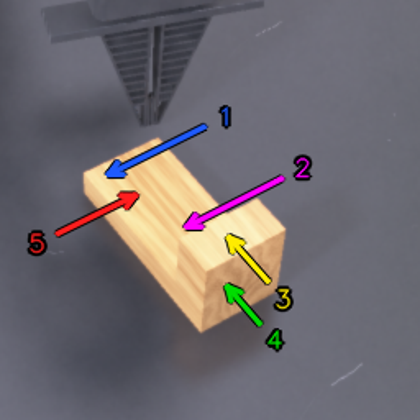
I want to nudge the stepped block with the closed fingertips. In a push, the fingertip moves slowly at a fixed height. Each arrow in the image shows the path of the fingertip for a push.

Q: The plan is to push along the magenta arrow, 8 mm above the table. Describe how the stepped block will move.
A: It slides, and turns counterclockwise by about 25° (seen from above).
